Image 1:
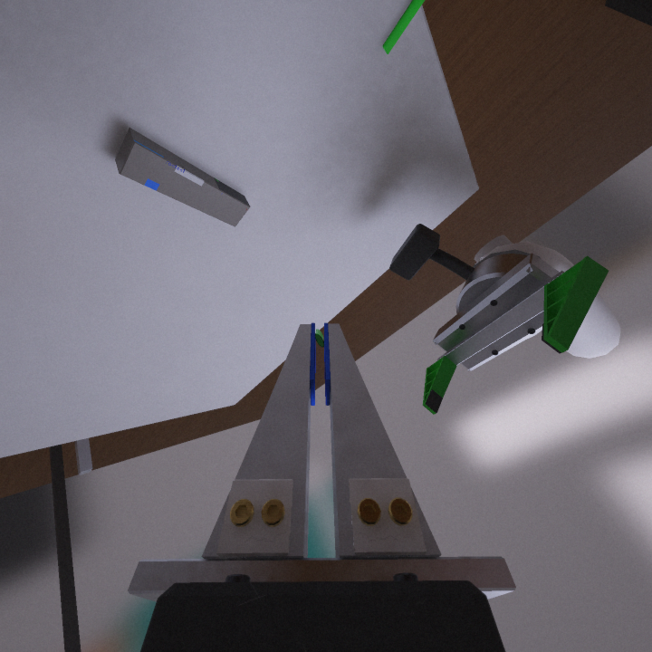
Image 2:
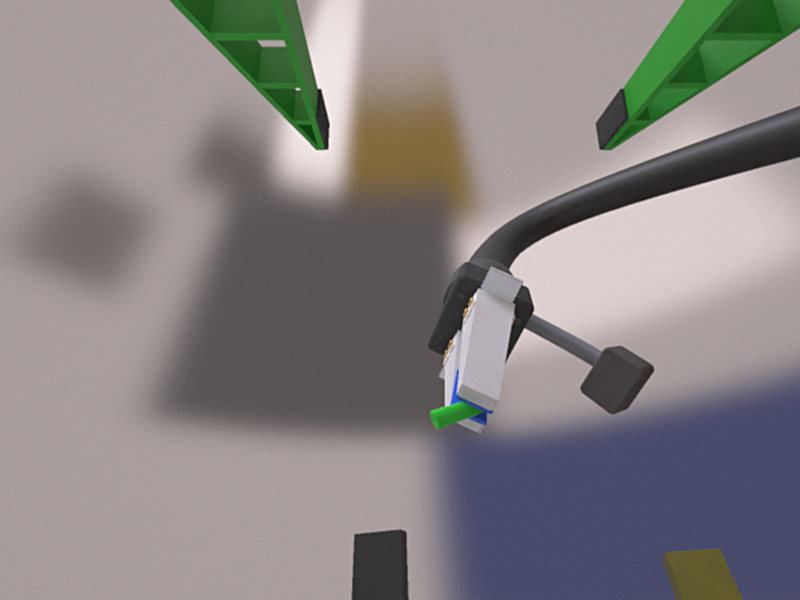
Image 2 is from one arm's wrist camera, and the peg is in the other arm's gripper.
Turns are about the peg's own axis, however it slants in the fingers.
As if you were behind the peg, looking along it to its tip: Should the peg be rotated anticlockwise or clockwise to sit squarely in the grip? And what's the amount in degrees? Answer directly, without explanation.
29° clockwise
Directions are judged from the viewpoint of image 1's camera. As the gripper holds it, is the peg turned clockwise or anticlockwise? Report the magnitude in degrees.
29° anticlockwise
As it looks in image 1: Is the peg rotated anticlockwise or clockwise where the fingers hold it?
Anticlockwise
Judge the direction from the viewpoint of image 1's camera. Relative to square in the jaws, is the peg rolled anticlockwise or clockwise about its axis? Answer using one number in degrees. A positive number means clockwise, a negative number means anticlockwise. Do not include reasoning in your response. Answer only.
-29
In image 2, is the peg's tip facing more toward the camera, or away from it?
Toward
